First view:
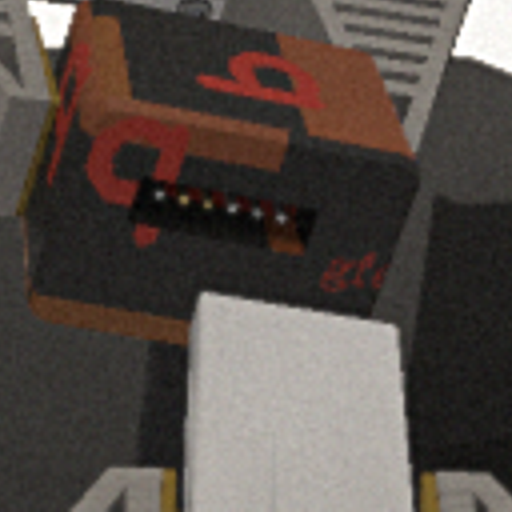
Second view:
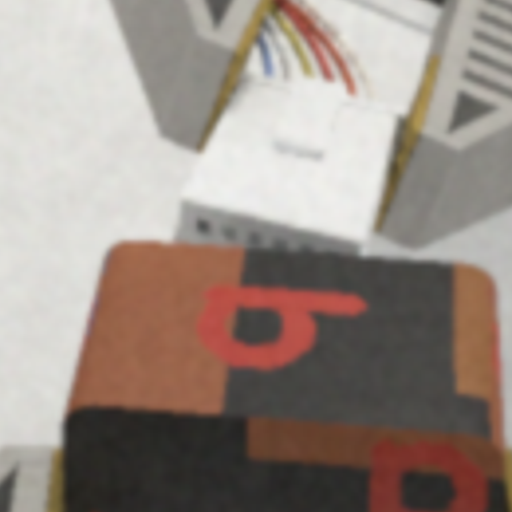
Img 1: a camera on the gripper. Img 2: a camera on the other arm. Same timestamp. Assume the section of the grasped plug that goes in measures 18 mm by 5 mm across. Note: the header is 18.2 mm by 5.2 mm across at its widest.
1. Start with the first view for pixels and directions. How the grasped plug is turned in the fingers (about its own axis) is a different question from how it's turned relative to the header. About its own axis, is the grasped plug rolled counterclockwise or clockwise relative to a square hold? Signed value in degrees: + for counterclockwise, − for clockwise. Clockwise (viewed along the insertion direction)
-12.0

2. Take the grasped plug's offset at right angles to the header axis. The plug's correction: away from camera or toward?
Toward the camera.

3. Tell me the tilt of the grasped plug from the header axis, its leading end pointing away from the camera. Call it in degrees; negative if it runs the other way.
-7.3

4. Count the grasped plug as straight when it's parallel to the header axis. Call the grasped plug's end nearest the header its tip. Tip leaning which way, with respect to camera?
Toward the camera.

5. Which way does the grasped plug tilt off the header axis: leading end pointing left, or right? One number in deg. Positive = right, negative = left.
11.1

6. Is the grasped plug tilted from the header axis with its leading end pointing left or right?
right

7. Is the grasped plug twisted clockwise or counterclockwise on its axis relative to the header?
counterclockwise

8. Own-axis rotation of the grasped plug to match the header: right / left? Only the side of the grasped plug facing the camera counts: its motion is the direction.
right

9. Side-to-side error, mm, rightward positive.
3.8 mm

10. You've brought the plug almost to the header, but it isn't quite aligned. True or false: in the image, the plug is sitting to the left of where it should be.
False
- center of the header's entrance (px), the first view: (223, 216)
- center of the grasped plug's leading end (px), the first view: (293, 326)
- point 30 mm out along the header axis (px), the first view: (278, 450)
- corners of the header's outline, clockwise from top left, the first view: (140, 175), (320, 210), (303, 256), (124, 222)
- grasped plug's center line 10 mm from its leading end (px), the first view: (295, 422)
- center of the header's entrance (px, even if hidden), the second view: (311, 336)
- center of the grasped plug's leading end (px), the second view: (267, 242)
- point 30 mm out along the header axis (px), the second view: (329, 125)
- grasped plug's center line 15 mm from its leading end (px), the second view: (294, 172)
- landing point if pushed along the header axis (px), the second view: (254, 342)
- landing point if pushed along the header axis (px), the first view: (268, 235)
